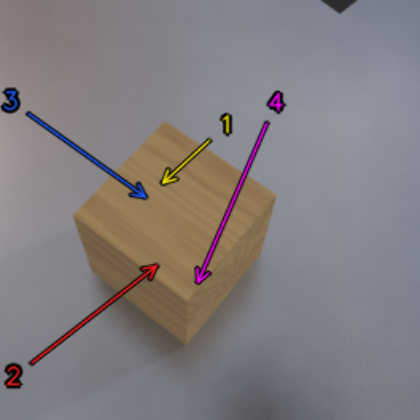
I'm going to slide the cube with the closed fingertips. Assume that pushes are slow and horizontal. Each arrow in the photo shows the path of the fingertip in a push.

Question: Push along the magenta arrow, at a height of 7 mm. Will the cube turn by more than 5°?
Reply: Yes.

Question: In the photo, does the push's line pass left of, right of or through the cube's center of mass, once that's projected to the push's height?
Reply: Right of it

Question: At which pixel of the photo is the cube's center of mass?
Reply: [176, 236]

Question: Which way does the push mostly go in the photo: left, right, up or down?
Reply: down

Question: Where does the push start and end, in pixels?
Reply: From [266, 122] to [198, 282]
